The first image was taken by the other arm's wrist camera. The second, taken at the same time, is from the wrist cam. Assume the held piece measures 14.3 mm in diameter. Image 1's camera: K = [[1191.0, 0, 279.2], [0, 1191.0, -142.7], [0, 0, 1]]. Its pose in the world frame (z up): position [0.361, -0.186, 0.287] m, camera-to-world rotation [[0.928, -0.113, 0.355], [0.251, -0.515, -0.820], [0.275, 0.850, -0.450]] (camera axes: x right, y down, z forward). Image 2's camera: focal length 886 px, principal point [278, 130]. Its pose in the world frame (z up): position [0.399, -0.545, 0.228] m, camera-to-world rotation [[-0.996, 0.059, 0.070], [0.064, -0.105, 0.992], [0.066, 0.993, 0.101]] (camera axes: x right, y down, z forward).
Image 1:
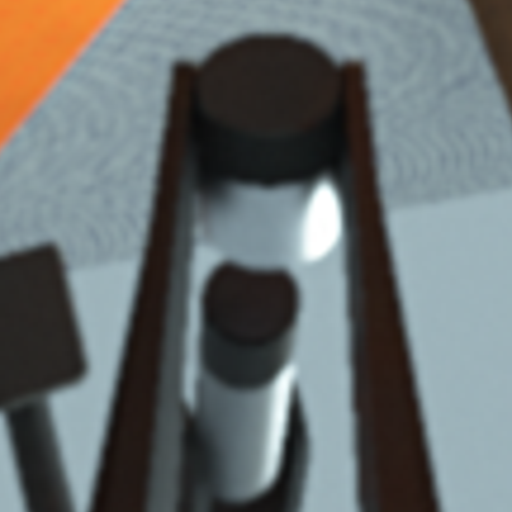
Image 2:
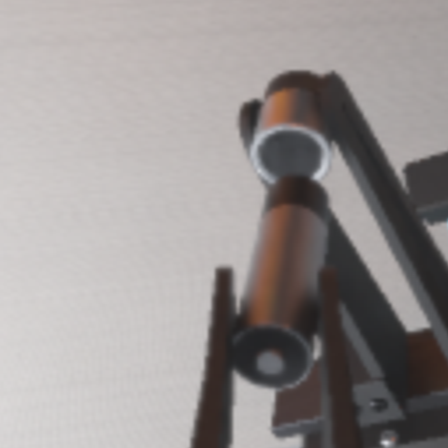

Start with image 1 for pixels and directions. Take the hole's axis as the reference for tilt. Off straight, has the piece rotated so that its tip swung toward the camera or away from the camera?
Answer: Toward the camera

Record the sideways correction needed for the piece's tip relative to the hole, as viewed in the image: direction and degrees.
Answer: Left, 4°

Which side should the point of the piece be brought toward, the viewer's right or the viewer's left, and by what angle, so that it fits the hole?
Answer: The viewer's left, 4°

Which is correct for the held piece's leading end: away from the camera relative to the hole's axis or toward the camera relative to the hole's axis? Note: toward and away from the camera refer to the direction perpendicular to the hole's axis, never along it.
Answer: toward
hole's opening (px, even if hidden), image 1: [269, 213]
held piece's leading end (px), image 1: [251, 297]
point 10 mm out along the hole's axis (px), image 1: [269, 263]
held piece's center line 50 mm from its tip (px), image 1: [234, 456]
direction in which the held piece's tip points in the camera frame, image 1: [0.07, -0.77, -0.64]
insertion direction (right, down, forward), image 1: [0.00, -0.85, -0.53]
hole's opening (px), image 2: [291, 158]
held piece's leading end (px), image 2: [297, 202]
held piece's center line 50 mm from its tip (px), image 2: [270, 358]
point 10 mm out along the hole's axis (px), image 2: [286, 185]
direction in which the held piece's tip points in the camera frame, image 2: [0.11, -0.45, 0.89]
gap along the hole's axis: 0.0154 m
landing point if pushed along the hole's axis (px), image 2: [304, 159]
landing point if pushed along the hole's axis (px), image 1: [249, 221]

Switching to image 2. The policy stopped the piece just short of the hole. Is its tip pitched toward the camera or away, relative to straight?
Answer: Its tip is pitched away from the camera.

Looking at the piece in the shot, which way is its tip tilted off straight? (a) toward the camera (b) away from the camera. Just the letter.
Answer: b
